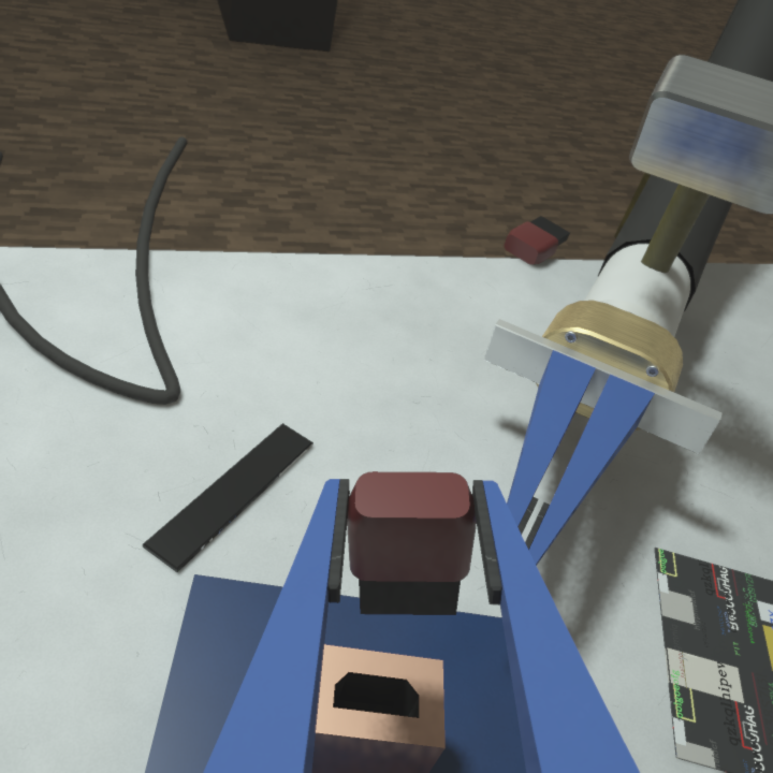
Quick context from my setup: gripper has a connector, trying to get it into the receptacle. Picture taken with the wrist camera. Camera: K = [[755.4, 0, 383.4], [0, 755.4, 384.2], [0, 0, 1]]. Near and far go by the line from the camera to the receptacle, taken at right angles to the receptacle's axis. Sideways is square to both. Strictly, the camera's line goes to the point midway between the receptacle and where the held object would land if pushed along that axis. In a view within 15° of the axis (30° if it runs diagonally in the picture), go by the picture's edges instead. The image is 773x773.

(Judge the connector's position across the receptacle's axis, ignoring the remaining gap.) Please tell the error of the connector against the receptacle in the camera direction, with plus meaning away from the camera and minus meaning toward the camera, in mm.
+7 mm
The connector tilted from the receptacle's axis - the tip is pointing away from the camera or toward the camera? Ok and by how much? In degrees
Away, 6°
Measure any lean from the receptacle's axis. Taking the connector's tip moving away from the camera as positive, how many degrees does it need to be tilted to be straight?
-6°
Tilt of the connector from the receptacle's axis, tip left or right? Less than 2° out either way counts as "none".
Right
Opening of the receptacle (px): (377, 693)
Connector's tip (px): (407, 596)
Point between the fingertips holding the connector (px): (410, 486)
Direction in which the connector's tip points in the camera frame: [0.00, 0.71, 0.70]
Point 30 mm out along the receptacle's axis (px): (402, 637)
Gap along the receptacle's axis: 35 mm
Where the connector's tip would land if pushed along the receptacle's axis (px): (378, 666)
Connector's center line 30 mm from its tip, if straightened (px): (440, 521)
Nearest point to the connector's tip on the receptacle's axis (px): (407, 625)
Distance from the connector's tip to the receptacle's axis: 7 mm
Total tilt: 12°
